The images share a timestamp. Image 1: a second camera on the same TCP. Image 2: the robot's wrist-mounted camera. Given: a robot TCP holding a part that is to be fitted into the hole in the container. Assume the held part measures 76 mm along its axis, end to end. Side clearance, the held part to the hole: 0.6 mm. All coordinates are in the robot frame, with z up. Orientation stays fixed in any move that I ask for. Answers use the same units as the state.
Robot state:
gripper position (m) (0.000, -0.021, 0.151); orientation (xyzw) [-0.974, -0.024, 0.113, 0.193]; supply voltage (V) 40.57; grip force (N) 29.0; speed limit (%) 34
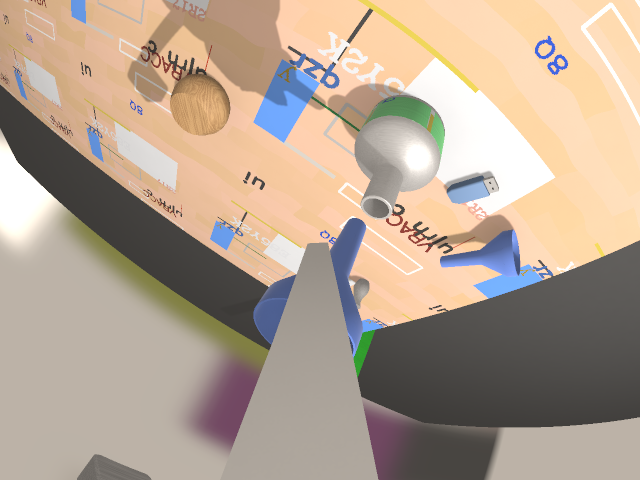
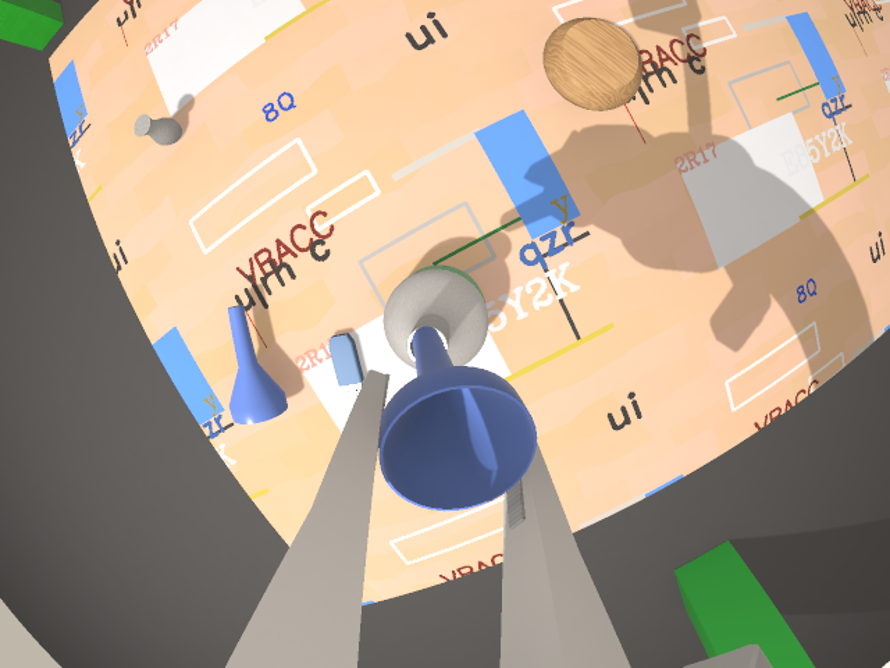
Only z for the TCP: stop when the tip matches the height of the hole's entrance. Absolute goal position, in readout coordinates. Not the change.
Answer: (0.000, -0.021, 0.137)

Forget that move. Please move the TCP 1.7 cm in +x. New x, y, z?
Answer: (0.017, -0.021, 0.151)
